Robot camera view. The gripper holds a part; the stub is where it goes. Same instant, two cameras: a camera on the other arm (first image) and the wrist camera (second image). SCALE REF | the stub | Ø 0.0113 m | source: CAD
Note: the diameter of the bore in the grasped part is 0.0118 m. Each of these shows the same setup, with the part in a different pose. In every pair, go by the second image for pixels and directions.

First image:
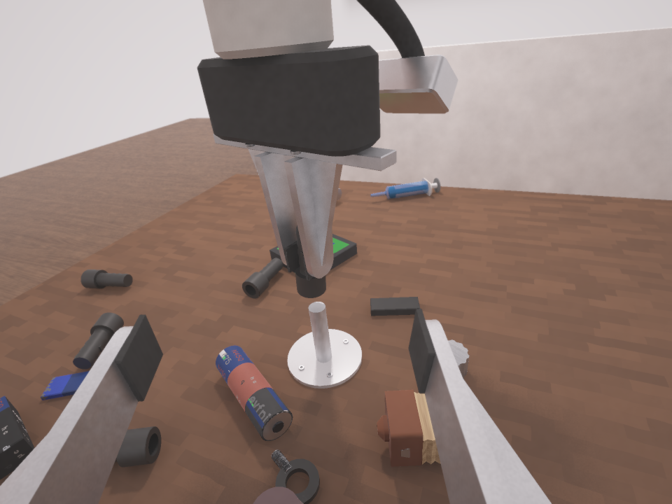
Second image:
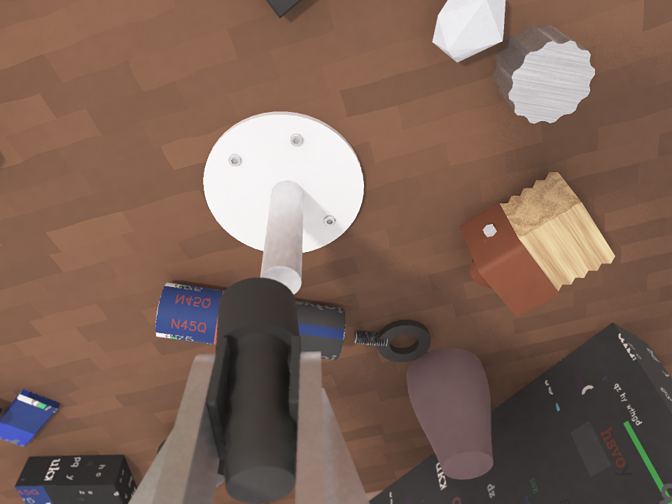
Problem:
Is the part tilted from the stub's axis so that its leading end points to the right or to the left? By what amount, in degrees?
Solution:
6° left
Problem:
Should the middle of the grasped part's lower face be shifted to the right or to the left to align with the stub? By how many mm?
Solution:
5.2 mm right
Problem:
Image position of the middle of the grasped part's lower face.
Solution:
(257, 305)
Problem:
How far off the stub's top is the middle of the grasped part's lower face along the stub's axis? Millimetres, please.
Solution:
11.7 mm

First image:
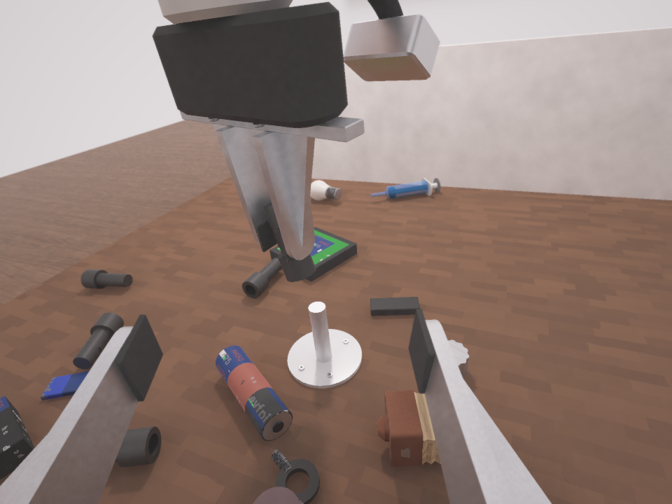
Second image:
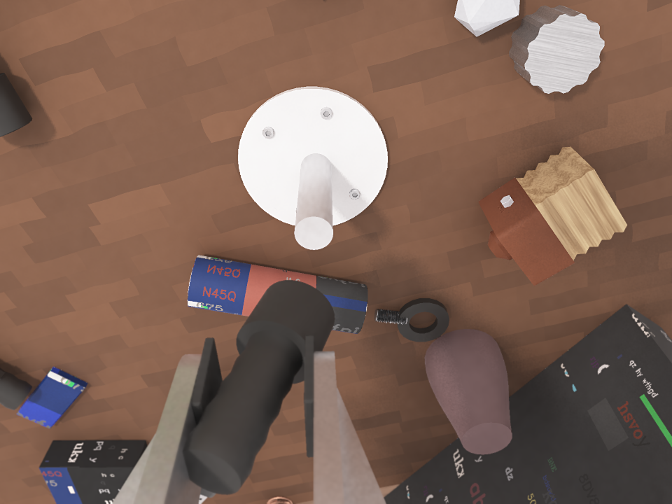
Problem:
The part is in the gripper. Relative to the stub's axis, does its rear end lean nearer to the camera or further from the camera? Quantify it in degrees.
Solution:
1° further
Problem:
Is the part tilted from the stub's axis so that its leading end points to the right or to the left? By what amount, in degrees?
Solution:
17° right
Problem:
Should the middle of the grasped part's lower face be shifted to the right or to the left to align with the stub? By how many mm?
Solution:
3.0 mm right
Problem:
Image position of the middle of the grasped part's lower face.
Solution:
(298, 310)
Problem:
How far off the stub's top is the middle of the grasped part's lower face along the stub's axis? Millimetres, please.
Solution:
28.2 mm

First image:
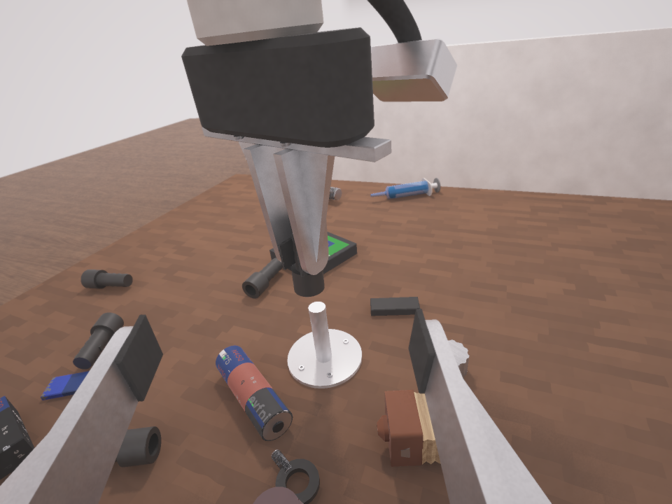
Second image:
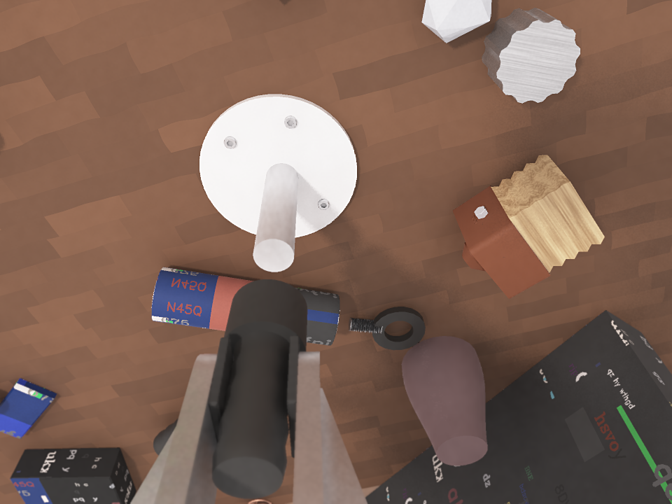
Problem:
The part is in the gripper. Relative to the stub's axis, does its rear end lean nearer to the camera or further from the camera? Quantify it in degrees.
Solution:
2° nearer
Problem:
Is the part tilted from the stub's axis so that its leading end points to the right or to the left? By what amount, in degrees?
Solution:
1° right
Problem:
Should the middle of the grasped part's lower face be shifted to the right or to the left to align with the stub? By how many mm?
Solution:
0.4 mm left
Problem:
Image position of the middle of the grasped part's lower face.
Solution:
(269, 309)
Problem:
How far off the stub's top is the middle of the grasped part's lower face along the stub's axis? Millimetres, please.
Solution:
17.8 mm
